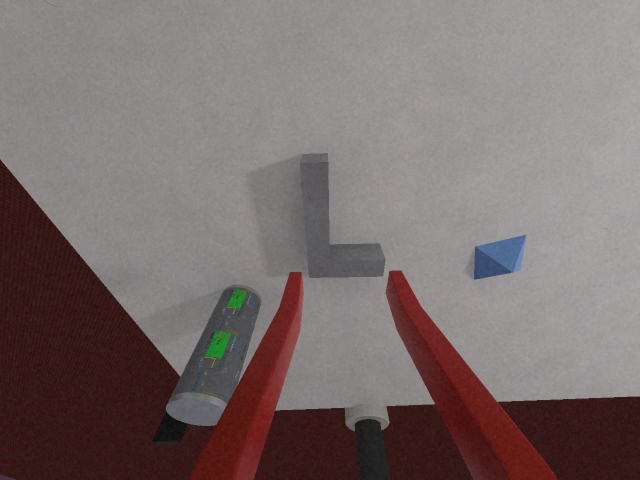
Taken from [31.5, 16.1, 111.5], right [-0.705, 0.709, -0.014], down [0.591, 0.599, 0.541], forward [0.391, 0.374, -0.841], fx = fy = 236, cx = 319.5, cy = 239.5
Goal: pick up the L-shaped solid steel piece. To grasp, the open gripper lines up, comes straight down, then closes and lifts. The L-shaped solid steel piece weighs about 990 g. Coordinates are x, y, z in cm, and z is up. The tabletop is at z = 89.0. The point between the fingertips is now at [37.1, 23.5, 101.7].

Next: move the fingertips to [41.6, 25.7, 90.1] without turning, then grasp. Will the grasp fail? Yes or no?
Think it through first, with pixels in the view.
Open fingertips: [298, 241] and [341, 240]
Their height above the table: 1.1 cm
Way in: clear.
The fingers overlap it by 2.0 cm from their tips.
Width at the pads: 2.3 cm
Once gripped, the pads press on it head-on.
Weight: about 990 g
Center of mass: [330, 234], 1.7 cm horizontally from the middle of where it's gripped
The pads can hold that.
Answer: No

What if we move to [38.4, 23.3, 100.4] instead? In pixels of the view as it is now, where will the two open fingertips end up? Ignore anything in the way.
[288, 279] and [363, 278]

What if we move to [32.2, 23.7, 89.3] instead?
[350, 164] and [402, 163]
